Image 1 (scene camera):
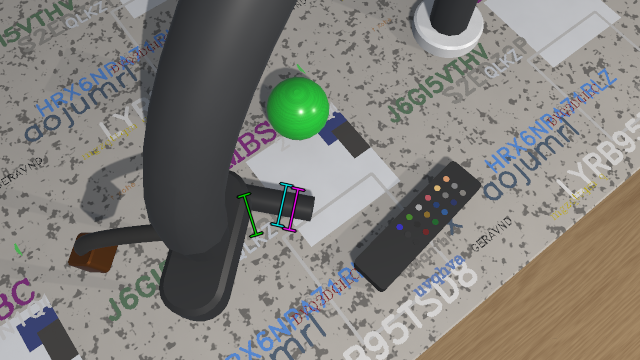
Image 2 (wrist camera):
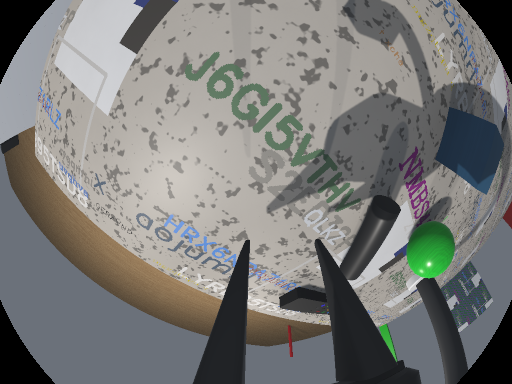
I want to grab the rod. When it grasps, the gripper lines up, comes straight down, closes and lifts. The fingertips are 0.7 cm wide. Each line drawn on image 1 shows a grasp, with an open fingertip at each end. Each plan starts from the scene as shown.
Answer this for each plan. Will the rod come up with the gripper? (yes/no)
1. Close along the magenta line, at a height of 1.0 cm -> yes
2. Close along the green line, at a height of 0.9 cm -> no
